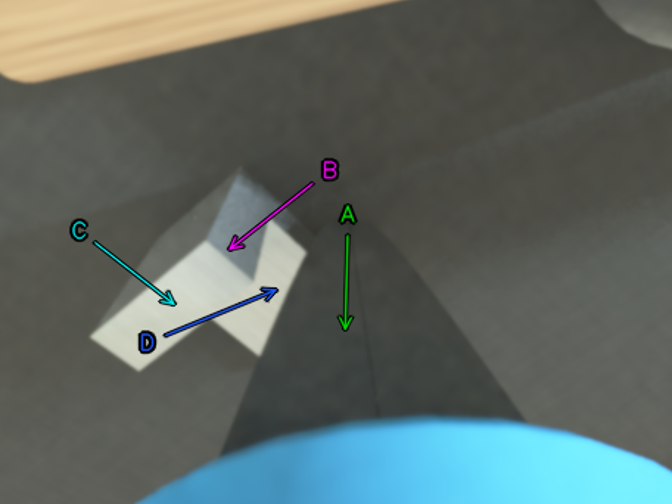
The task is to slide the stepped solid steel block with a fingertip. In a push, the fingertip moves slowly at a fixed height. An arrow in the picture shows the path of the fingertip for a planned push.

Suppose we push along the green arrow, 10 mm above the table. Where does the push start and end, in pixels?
From (347, 235) to (345, 328)

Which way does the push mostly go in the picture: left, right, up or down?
down

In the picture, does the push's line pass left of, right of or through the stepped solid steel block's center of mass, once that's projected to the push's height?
Right of it

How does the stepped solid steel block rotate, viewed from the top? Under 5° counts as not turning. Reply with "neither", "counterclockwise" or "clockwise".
clockwise
